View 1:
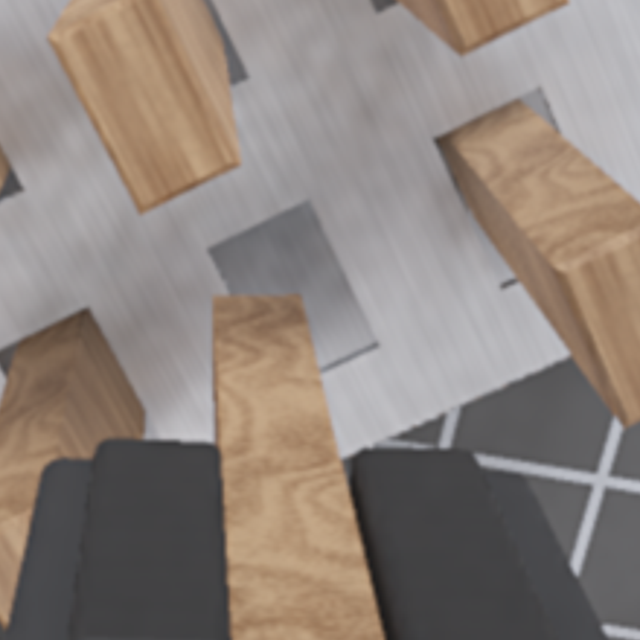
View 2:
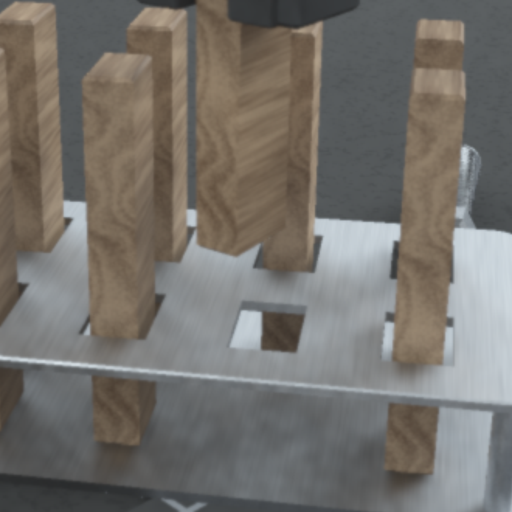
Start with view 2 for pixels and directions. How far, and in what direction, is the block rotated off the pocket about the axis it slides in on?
26 degrees clockwise

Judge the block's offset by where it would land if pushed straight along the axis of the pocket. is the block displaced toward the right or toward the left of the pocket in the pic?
toward the left

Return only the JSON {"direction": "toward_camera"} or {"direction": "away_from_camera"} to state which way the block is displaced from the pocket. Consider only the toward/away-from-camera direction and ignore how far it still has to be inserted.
{"direction": "away_from_camera"}

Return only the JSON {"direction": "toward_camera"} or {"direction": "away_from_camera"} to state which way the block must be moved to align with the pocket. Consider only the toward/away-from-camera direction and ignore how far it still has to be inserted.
{"direction": "toward_camera"}

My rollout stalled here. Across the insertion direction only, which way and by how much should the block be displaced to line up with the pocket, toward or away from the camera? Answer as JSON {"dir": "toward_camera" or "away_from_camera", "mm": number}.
{"dir": "toward_camera", "mm": 1}

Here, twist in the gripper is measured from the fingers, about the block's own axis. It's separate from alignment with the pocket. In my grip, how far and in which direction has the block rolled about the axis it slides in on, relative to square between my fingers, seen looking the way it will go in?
3° counterclockwise
